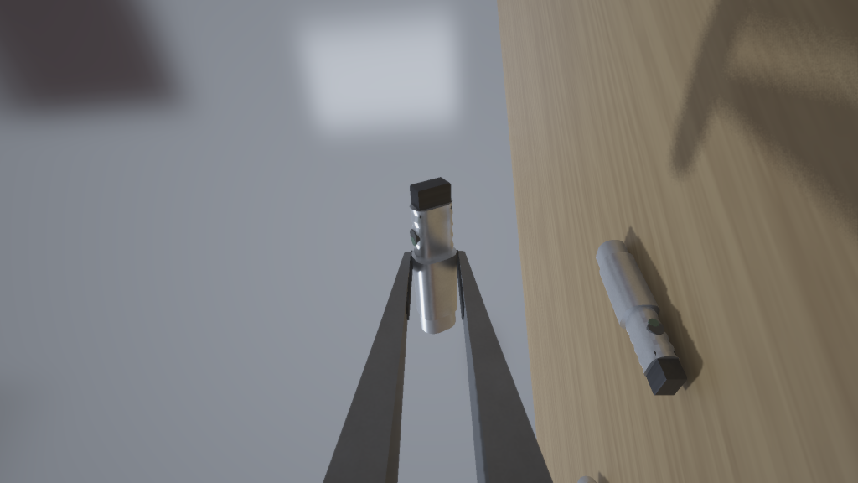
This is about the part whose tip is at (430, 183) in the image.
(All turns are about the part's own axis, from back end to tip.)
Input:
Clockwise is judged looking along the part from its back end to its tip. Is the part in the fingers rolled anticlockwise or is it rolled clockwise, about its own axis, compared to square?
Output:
Clockwise
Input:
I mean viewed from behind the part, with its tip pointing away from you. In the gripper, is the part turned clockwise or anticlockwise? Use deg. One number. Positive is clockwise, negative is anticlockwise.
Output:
27.7
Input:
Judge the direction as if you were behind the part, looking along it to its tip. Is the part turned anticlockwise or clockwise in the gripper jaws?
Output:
Clockwise
